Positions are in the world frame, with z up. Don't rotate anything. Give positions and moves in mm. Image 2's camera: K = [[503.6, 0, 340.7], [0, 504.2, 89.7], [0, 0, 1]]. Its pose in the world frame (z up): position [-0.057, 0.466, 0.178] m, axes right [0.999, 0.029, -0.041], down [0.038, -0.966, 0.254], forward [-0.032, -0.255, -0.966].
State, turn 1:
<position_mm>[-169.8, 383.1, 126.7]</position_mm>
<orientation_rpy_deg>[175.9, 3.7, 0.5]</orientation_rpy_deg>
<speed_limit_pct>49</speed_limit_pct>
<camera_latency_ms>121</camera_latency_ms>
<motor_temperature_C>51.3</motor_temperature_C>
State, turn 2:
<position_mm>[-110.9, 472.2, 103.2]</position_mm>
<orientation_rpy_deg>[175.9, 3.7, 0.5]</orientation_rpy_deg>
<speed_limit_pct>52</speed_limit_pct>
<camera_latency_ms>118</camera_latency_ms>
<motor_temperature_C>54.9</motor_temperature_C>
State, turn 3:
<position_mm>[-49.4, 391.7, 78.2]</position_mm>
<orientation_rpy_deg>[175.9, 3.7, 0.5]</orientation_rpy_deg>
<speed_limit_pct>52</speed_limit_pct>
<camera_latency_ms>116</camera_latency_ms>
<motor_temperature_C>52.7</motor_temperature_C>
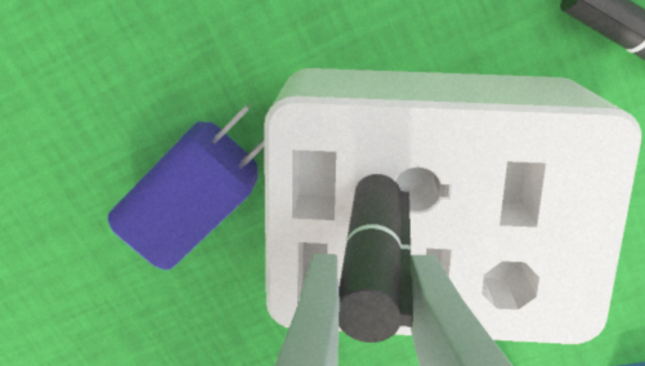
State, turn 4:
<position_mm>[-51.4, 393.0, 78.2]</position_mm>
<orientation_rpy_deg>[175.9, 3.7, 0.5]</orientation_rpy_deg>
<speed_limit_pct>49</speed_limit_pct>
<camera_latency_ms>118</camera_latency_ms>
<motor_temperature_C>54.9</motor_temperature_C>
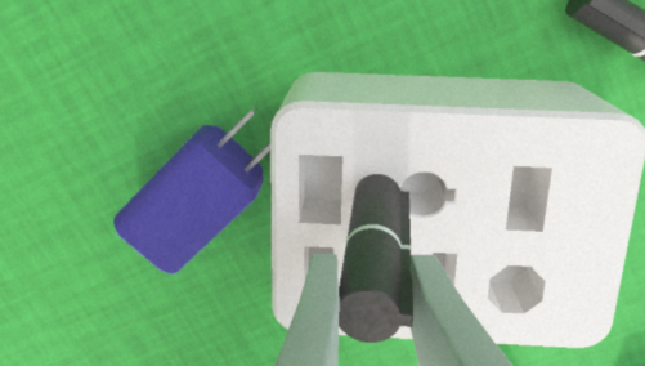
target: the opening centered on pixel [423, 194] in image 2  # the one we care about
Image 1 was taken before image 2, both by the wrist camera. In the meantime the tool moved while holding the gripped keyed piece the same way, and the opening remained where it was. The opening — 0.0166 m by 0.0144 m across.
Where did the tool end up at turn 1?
[-169.8, 383.1, 126.7]

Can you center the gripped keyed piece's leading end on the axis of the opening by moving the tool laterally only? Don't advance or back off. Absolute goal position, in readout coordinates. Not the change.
[-37.7, 392.6, 78.2]
